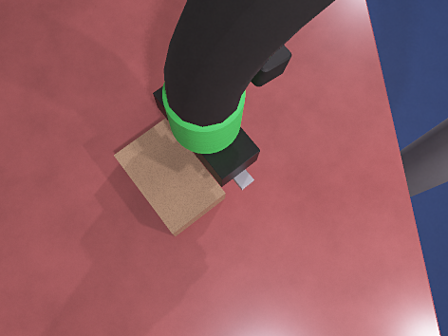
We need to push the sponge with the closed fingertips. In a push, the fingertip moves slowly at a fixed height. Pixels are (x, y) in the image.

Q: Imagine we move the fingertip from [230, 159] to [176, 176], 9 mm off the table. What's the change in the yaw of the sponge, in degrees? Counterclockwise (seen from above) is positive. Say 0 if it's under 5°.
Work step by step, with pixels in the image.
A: In the image, it goes mostly left.
The center of mass is at [170, 177].
The push's line passes through the center of mass.
Pushing left, through the center of mass, slides it with almost no turn.
Answer: 0
